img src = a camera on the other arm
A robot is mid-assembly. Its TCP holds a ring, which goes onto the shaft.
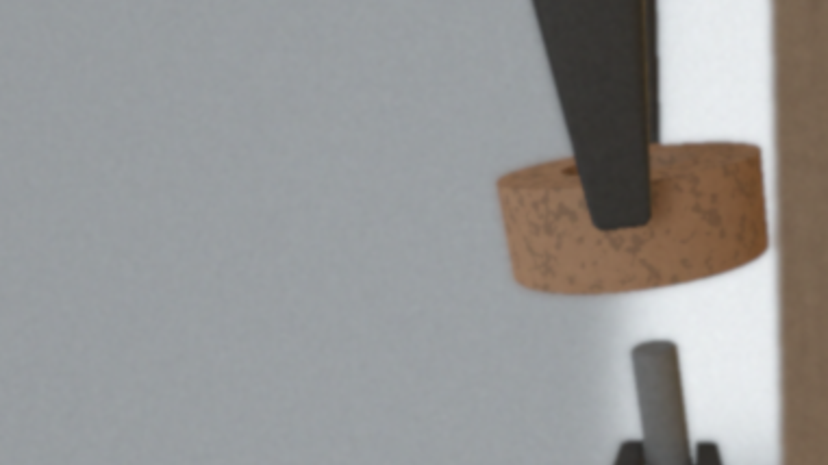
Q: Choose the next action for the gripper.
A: It's lined up and straight, so guide it straight on.
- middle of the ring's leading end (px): [642, 259]
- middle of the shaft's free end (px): [653, 345]
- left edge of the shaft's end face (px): [632, 348]
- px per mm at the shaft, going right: 7.7
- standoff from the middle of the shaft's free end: 10.9 mm
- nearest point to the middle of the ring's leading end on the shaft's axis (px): [642, 262]
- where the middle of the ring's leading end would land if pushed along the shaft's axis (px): [653, 341]
